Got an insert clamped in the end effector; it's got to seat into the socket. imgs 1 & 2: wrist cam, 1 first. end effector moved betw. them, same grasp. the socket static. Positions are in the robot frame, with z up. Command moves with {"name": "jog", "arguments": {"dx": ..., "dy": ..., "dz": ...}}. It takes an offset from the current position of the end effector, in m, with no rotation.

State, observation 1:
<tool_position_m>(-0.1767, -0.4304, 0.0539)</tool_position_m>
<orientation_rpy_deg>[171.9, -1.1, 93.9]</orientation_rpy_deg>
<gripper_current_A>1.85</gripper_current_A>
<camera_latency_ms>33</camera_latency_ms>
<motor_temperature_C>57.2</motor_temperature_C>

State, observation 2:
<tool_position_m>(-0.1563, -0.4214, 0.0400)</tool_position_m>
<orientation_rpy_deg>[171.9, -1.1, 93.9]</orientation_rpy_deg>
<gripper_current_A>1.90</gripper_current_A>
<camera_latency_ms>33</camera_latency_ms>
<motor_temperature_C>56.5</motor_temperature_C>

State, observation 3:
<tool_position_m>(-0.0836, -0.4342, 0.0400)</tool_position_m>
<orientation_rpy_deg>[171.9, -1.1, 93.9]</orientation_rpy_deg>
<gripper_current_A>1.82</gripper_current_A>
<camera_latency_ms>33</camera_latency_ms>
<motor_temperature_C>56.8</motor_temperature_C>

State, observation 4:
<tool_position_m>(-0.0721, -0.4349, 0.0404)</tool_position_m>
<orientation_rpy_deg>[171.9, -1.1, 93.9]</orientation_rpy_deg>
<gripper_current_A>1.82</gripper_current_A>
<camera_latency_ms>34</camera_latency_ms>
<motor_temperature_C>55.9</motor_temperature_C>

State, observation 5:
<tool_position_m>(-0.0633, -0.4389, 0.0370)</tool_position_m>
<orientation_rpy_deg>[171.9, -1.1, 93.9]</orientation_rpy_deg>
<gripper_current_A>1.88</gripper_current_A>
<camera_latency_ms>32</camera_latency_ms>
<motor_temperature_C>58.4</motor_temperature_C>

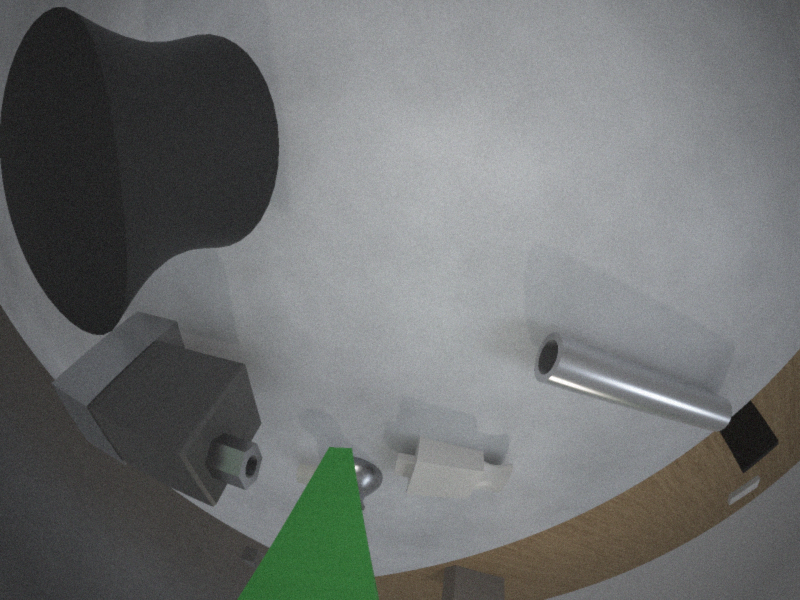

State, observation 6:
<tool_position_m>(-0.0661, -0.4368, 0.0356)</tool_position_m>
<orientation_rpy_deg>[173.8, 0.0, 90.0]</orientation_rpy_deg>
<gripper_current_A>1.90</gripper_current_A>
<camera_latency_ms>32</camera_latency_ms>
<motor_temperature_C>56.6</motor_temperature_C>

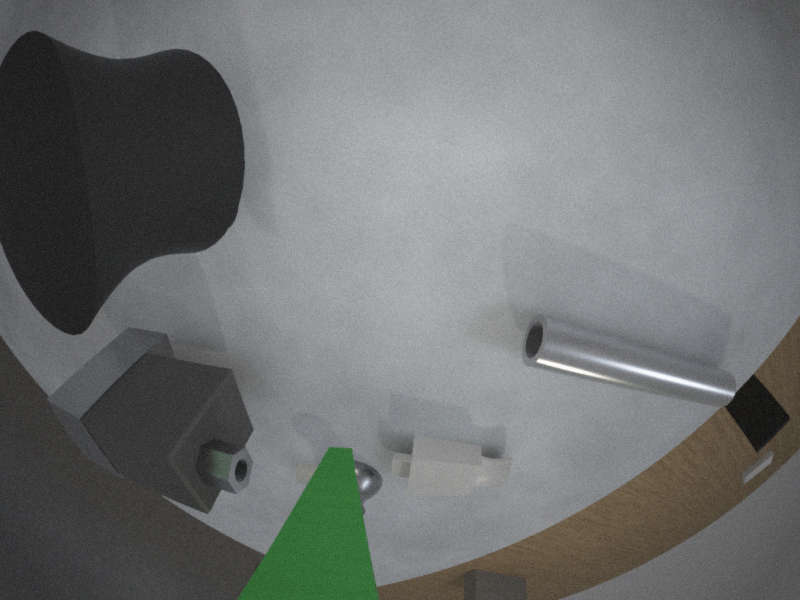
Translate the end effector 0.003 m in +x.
{"name": "jog", "arguments": {"dx": 0.0030, "dy": 0.0000, "dz": 0.0000}}
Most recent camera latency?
32 ms
